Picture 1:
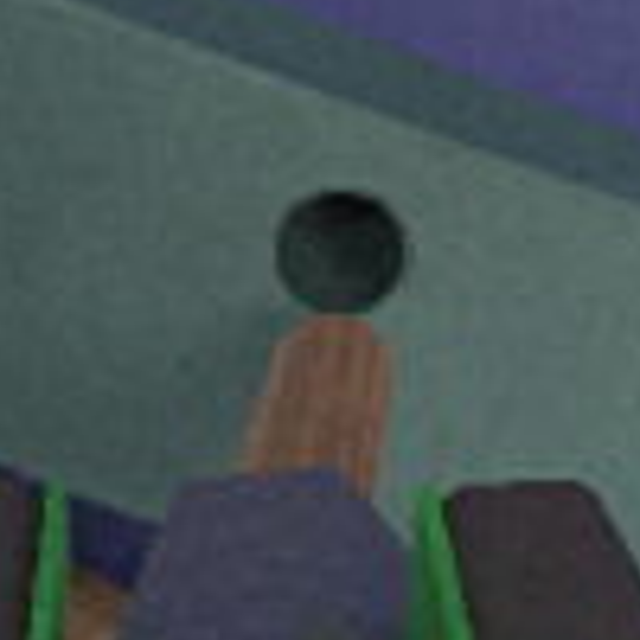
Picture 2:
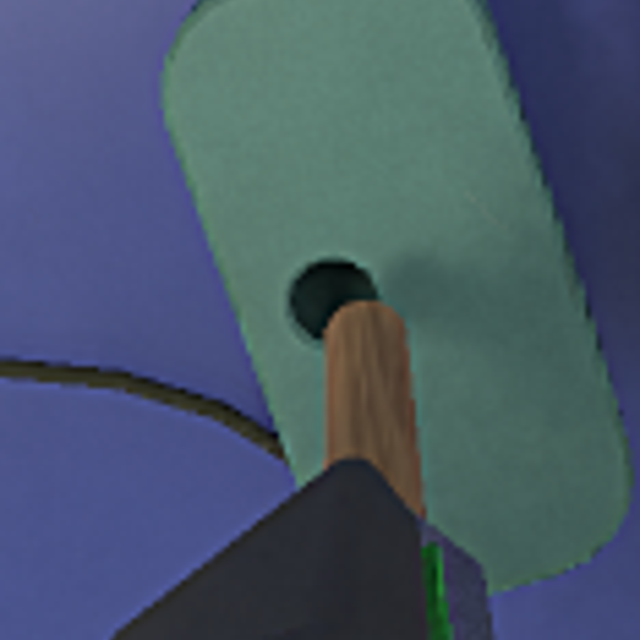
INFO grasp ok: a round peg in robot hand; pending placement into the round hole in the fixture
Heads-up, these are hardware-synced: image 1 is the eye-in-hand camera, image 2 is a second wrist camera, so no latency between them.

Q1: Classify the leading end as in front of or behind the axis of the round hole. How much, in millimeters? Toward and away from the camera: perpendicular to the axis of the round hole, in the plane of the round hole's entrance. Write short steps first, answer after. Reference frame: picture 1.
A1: Picture 1: leading end at [333, 371], round hole at [339, 257]
Picture 2: leading end at [366, 338], round hole at [334, 304]
Let g be the gap along the axis, d the offset away from picture 1's camera, and s the offset to the right in picture 1
s ≈ -0.5 mm
In picture 1 it looks 7.8 mm out along the axis: 0.27 g + 0.96 d + 0.01 s = 7.8
In picture 2 it looks 2.9 mm out along the axis: 0.42 g - 0.66 d - 0.63 s = 2.9
Solving: g = 13.1 mm, d = 4.4 mm
So: 4.4 mm behind
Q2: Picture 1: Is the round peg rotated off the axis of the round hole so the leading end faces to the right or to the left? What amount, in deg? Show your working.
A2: Leading end at [333, 371]
30 mm back along its center line: [291, 542]
If it were straight, that would be at [332, 540]
The difference has a component of 41.6 px to the left
At about 18.47 px/mm, that's 41.6 / 18.47 = 2.3 mm
Its back end leans asin(2.3 / 30) = 4° that way, so its leading end points to the right
So: 4° right
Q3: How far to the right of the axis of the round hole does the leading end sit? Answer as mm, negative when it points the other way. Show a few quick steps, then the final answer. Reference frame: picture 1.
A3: Leading end at [333, 371], round hole at [339, 257]
Gap along the axis ≈ 13.0 mm
Pushed straight in, it lands at [333, 315]
Its miss has a component of 7.0 px to the left
Scale that way ≈ 13.85 px/mm
Offset = 7.0 / 13.85 = 0.5 mm
So: -0.5
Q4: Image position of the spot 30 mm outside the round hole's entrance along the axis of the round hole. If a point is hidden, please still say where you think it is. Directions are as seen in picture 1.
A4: [341, 389]
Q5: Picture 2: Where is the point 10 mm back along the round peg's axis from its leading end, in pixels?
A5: [369, 395]
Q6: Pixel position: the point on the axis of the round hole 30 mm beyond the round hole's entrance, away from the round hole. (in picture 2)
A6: [317, 456]
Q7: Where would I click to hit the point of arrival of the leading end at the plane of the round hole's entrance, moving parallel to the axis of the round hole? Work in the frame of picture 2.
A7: [369, 282]
